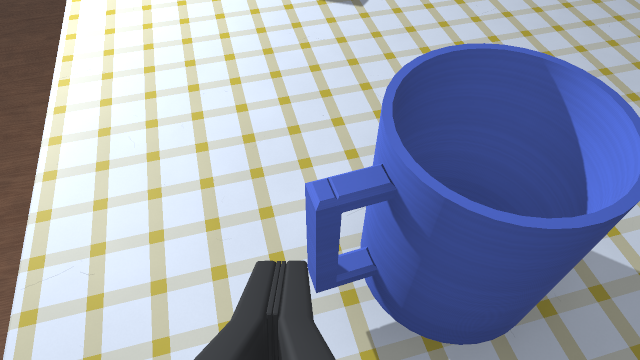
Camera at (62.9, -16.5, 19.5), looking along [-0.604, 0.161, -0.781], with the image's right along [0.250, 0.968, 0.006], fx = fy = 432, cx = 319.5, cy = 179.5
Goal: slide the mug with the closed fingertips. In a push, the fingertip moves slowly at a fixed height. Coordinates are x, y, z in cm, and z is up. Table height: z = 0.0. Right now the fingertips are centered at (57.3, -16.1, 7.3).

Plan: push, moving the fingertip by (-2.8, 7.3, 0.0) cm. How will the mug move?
It slides along with almost no turn.

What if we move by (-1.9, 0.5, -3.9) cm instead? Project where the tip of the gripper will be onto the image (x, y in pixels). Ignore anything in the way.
(292, 287)

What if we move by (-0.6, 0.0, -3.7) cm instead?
(285, 321)
